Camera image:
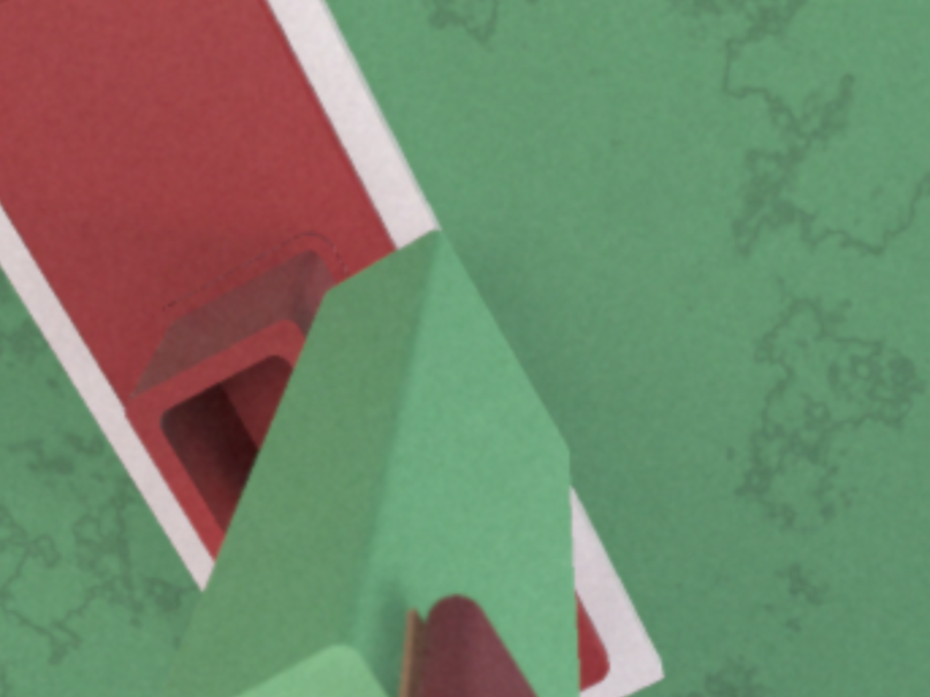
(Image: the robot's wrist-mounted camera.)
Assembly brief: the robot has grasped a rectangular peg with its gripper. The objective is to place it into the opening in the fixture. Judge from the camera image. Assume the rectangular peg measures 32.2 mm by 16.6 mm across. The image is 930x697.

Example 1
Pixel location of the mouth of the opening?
[286, 501]
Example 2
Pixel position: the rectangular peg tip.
[448, 377]
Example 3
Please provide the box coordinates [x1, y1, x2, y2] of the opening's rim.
[152, 349, 413, 643]
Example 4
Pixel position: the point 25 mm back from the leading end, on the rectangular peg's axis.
[439, 440]
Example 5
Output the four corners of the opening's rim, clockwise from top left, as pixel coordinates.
[152, 416], [282, 349], [413, 582], [289, 643]
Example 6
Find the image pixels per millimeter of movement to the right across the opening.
8.0
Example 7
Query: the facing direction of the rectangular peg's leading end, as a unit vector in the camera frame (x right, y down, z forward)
[0.02, -0.47, 0.88]
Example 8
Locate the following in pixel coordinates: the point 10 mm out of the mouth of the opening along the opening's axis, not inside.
[279, 527]
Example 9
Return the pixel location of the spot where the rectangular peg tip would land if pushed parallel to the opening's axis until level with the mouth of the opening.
[448, 372]
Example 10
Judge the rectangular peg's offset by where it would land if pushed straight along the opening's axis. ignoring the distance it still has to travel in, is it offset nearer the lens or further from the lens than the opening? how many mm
nearer the lens, 19.8 mm
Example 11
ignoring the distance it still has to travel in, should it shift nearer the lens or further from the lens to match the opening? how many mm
further from the lens, 19.8 mm
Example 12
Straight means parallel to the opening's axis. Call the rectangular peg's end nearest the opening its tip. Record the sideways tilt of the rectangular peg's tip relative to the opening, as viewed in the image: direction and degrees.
Right, 2°
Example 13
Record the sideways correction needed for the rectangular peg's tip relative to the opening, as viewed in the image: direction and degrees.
Left, 2°
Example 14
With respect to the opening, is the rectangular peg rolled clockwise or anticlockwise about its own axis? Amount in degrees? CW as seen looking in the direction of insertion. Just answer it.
Anticlockwise, 3°
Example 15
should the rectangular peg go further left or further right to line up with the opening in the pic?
further left
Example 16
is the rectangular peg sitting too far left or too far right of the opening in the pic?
too far right
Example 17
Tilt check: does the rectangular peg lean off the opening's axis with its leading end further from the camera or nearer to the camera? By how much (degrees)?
Nearer, 1°
